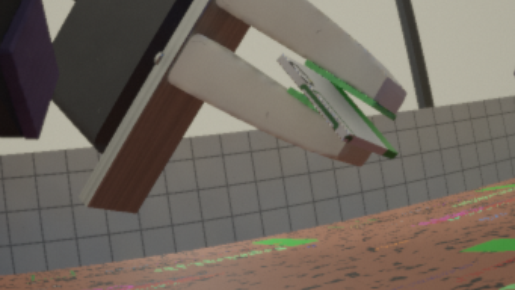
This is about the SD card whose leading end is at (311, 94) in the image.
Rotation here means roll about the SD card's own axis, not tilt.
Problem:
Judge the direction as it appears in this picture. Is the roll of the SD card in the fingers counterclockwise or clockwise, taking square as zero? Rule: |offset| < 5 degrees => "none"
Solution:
clockwise
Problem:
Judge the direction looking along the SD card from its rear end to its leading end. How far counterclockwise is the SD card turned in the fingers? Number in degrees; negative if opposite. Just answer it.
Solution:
15.2
